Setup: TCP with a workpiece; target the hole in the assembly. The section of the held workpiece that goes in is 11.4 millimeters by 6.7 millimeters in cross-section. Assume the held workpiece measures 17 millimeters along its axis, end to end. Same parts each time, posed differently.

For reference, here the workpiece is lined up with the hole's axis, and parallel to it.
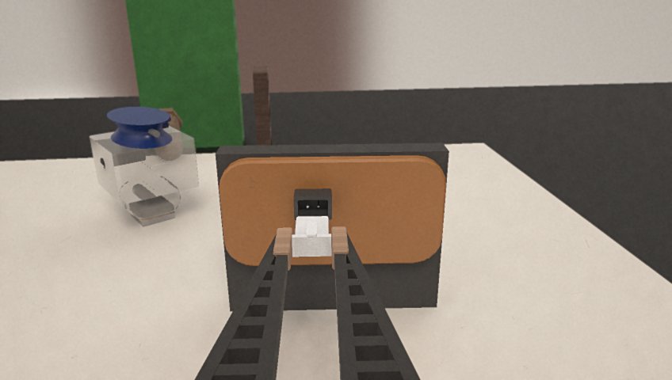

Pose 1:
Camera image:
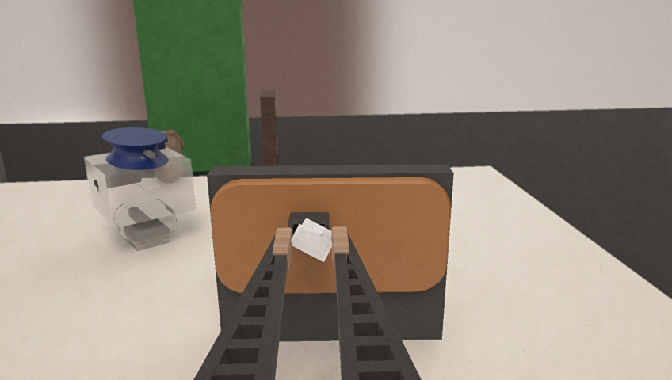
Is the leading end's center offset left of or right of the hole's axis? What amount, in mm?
3 mm right
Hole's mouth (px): (309, 232)
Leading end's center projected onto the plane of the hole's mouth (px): (316, 231)
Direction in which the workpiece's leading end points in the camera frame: [0.05, -0.12, 0.99]
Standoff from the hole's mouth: 1 mm

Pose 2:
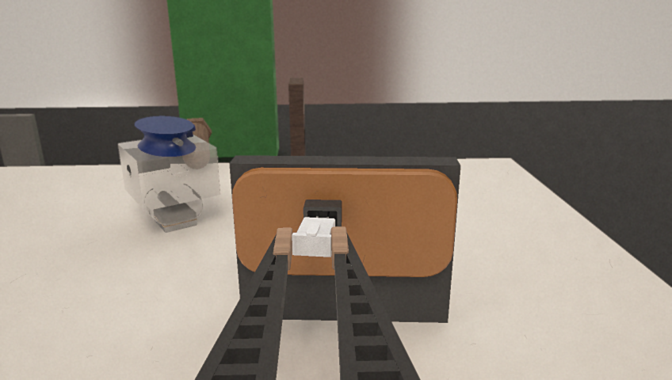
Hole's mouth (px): (322, 219)
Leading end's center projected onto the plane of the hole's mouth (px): (322, 210)
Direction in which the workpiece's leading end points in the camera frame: [0.12, -0.32, 0.94]
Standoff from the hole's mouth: 15 mm

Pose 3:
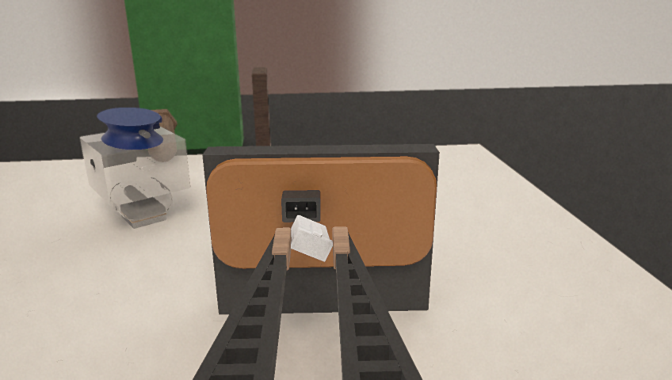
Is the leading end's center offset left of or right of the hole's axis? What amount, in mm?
3 mm right
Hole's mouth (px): (301, 210)
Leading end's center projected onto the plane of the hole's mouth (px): (308, 214)
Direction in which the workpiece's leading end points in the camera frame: [-0.12, -0.26, 0.96]
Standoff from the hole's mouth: 12 mm

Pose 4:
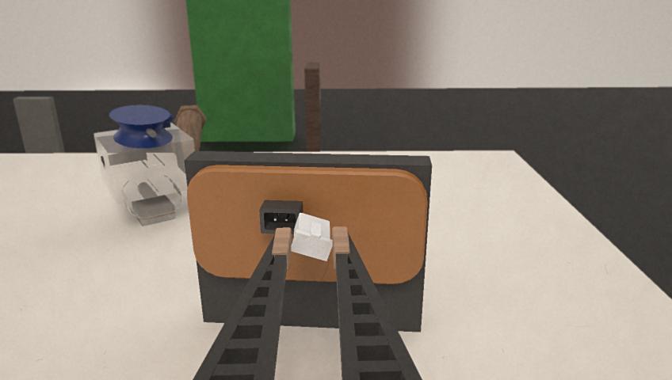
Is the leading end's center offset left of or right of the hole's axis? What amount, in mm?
11 mm right
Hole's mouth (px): (279, 221)
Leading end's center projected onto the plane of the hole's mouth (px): (312, 223)
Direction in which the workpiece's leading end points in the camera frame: [-0.03, -0.37, 0.93]
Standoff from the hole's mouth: 1 mm

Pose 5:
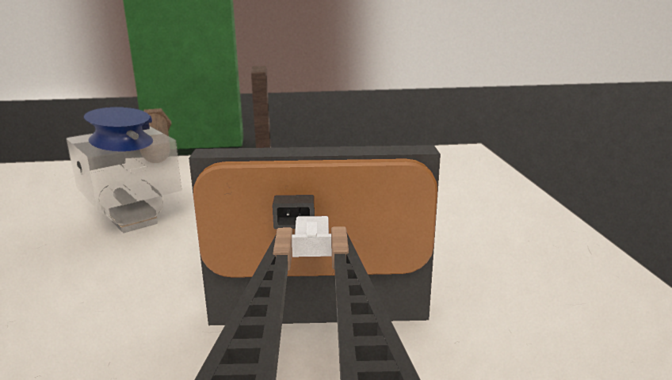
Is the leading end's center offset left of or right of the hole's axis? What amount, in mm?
7 mm right
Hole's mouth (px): (293, 216)
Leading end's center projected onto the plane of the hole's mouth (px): (312, 224)
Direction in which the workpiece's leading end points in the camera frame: [-0.03, -0.37, 0.93]
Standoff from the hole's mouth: 1 mm

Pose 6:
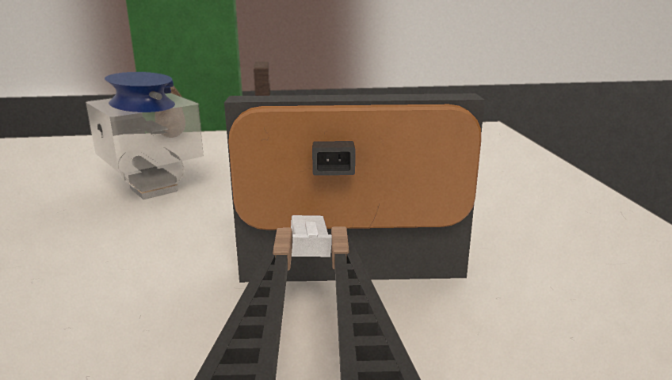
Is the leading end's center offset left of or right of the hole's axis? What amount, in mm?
9 mm left
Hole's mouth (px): (333, 161)
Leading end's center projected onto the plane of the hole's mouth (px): (307, 222)
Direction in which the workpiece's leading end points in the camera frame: [-0.15, -0.40, 0.91]
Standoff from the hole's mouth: 1 mm

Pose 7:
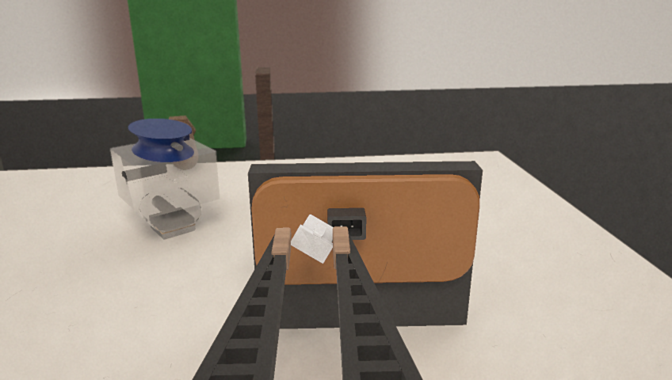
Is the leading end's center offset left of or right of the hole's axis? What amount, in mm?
10 mm left
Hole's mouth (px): (347, 228)
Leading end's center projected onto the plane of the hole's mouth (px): (319, 216)
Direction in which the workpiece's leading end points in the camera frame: [0.12, -0.23, 0.96]
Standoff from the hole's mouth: 11 mm
